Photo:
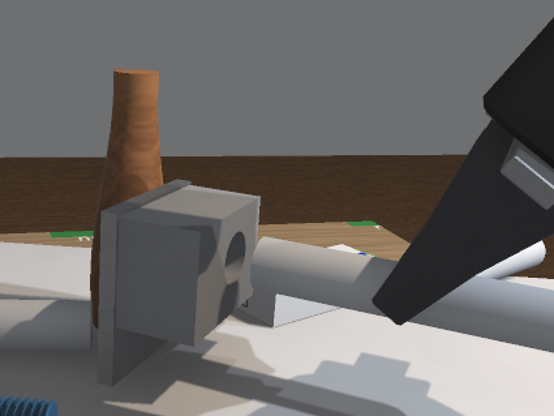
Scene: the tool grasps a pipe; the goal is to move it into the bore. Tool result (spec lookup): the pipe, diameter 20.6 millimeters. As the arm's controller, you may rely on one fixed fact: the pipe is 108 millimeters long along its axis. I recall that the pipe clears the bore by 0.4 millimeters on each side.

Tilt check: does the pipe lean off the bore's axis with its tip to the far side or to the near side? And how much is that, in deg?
0.0 degrees

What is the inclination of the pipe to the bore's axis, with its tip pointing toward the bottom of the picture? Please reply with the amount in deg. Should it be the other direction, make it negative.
-0.1

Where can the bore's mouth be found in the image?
(235, 258)

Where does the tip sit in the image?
(260, 262)

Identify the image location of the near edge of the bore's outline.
(226, 256)

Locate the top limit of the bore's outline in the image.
(240, 231)

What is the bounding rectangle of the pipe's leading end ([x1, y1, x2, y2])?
[250, 236, 269, 289]

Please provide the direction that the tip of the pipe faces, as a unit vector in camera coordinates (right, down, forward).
[-0.91, -0.15, 0.37]

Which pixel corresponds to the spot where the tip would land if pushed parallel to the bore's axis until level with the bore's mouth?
(235, 258)
